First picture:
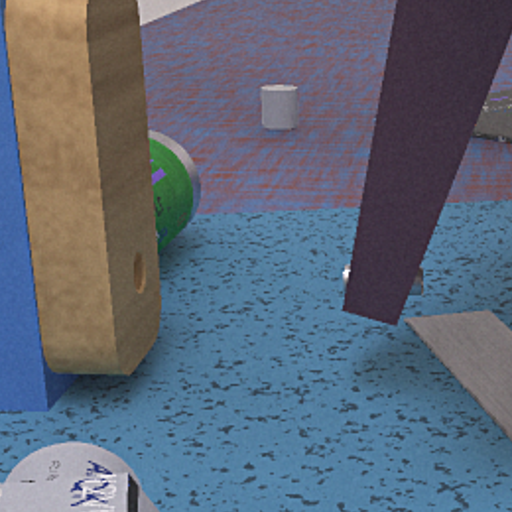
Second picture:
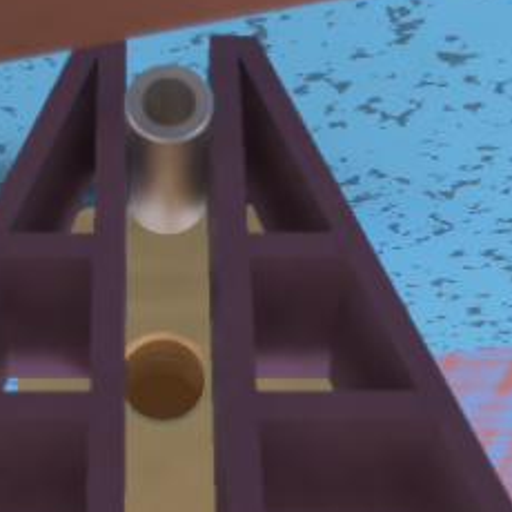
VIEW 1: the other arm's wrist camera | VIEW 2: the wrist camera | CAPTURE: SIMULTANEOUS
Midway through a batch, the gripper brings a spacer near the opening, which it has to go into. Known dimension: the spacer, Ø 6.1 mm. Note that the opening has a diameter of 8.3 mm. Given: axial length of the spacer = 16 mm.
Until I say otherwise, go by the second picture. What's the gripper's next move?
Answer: It's lined up and straight, so guide it straight in.
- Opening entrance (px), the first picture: [140, 271]
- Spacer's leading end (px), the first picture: [345, 279]
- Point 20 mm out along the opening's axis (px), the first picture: [234, 274]
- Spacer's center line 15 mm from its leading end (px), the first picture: [416, 281]
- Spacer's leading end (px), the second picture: [167, 197]
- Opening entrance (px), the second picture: [162, 377]
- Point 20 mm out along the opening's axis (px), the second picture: [164, 307]
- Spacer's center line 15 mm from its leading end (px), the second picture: [168, 110]
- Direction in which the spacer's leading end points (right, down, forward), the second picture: [0.01, 0.44, 0.90]
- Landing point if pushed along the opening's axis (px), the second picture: [162, 373]
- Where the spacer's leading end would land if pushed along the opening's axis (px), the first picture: [140, 273]
